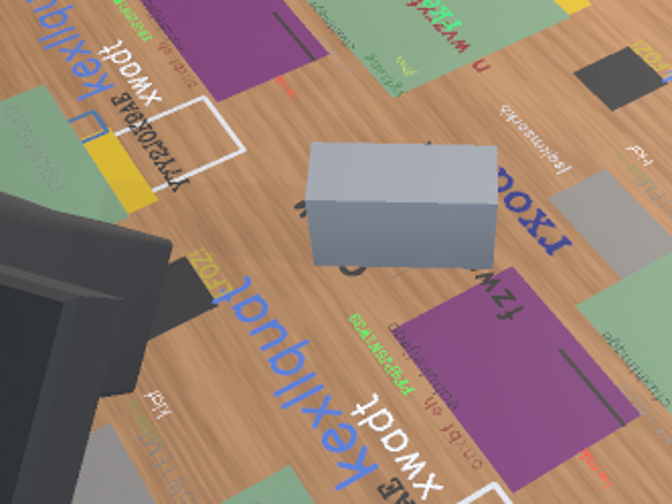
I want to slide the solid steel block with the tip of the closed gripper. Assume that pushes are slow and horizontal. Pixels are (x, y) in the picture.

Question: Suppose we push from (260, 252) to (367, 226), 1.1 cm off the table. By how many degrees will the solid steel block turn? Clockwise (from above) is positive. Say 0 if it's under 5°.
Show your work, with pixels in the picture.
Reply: In the picture, it goes mostly right.
The center of mass is at (403, 206). Projected to the push's height, it's at (404, 217).
The push's line passes through the center of mass.
Pushing right, through the center of mass, slides it with almost no turn.
Answer: 0
